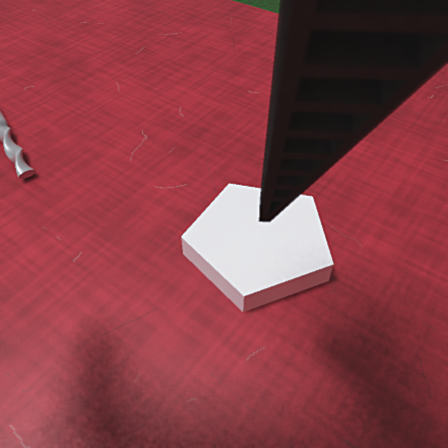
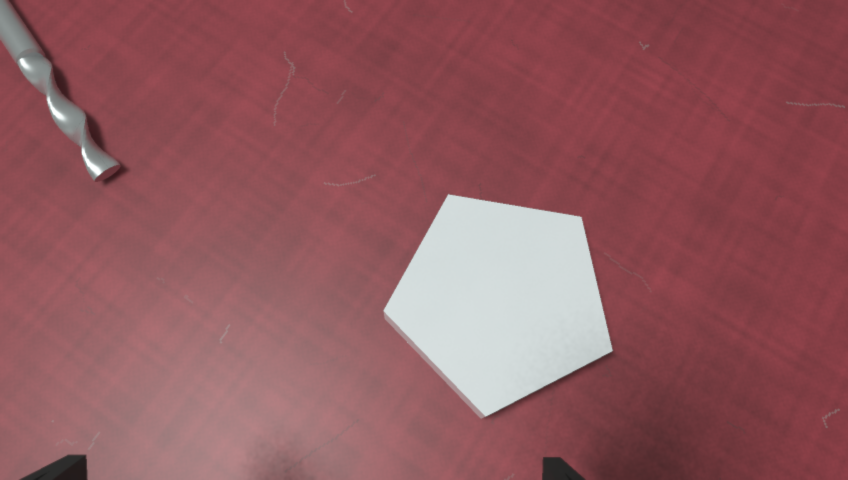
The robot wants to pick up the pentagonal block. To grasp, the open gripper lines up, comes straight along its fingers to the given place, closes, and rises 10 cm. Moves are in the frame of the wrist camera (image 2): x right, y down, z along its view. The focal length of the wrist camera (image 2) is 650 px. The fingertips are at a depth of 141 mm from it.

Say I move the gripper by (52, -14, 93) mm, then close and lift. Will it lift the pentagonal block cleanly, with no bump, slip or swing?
Yes

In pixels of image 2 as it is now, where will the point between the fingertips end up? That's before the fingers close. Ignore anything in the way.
(502, 341)
